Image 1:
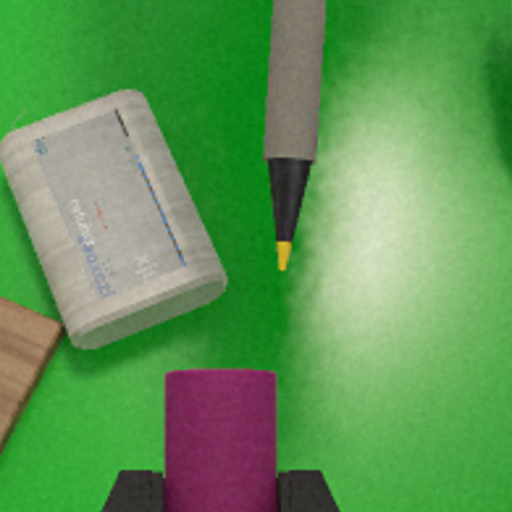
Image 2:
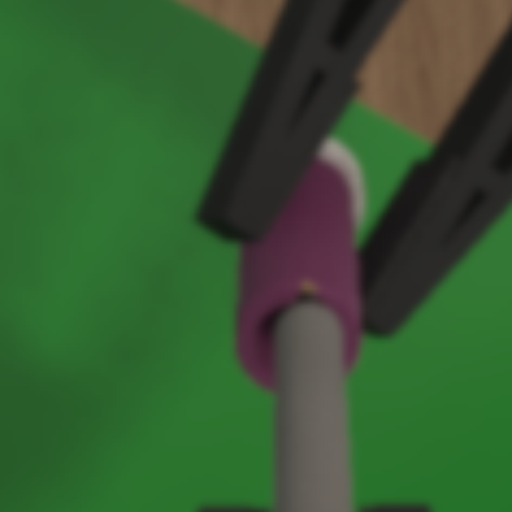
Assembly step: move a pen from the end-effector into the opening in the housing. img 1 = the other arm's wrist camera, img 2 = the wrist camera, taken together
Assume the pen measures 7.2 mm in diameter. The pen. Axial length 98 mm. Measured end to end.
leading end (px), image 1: [282, 269]
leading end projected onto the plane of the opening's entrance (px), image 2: [307, 235]
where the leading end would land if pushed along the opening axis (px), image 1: [283, 366]
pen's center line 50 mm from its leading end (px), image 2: [312, 482]
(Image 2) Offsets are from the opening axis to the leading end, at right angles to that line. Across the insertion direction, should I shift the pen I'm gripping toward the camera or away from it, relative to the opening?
I should shift it away from the camera.
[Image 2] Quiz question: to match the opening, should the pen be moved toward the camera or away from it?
Away from it
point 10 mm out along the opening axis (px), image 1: [220, 301]
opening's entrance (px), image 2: [297, 343]
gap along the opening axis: 12.8 mm
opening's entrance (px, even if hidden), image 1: [220, 372]
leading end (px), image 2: [307, 285]
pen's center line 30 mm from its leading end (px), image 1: [296, 48]
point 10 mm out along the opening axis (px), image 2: [297, 385]
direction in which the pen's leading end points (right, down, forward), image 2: [0.01, -0.25, 0.97]
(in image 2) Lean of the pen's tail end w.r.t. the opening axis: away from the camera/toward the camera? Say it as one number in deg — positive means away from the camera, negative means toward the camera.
-6
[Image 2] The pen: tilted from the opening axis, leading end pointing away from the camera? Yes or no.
yes
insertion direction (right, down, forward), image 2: [0.01, -0.36, 0.93]
